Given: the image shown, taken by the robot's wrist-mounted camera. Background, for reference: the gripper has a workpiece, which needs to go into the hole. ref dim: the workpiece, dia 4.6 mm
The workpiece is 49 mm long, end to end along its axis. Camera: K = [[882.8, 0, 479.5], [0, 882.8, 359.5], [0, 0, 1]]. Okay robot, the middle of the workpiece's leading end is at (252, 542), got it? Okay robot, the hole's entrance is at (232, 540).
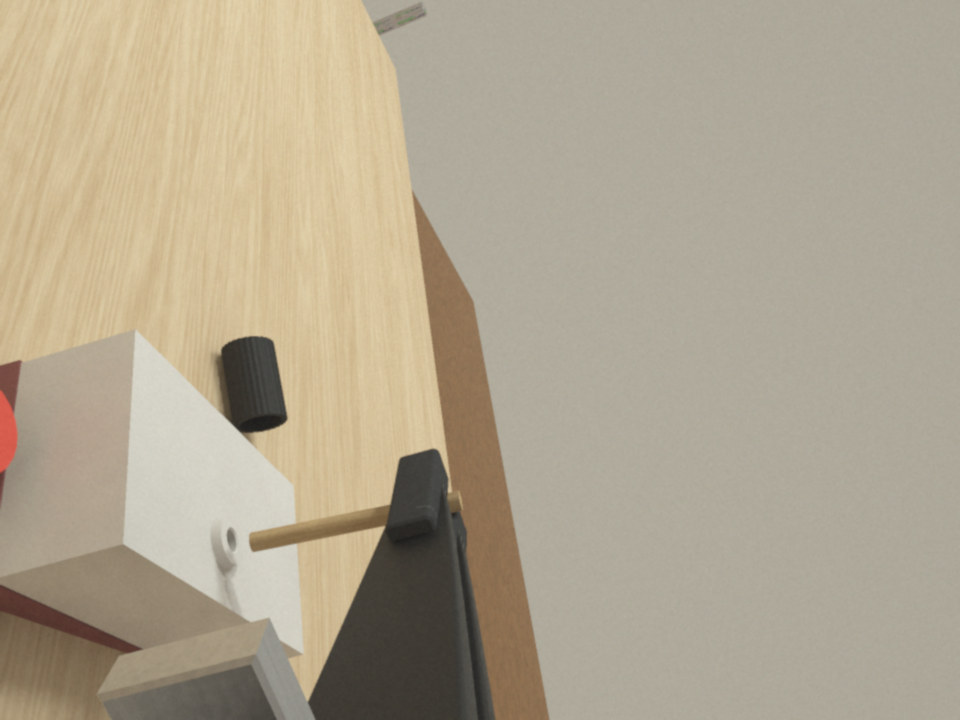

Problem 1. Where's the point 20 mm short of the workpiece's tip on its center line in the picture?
(336, 525)
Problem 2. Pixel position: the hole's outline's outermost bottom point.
(235, 551)
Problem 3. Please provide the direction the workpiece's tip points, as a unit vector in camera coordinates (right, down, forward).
[-0.98, 0.20, 0.04]
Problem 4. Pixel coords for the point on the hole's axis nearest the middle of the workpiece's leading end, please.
(255, 534)
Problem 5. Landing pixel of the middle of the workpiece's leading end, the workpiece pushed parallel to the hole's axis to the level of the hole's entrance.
(229, 548)
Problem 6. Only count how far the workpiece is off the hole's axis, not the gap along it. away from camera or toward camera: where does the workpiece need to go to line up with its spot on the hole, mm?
away from camera, 2.8 mm
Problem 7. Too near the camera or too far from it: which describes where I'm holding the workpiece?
Too near the camera.
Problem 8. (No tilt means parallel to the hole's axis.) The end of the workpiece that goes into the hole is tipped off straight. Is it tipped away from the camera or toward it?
toward
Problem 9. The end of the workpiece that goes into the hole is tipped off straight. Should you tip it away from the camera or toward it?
away
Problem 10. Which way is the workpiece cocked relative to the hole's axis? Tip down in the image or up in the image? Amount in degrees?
Up, 3 degrees
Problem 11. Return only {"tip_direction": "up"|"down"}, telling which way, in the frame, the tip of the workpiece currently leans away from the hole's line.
{"tip_direction": "up"}
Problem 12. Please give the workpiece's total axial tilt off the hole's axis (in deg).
5 degrees
